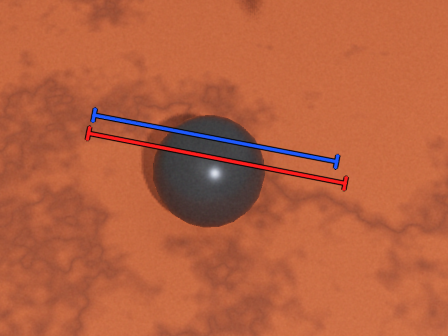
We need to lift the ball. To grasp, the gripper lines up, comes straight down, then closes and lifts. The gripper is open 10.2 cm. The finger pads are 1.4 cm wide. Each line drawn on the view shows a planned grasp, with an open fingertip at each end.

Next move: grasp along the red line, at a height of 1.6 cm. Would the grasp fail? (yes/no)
no
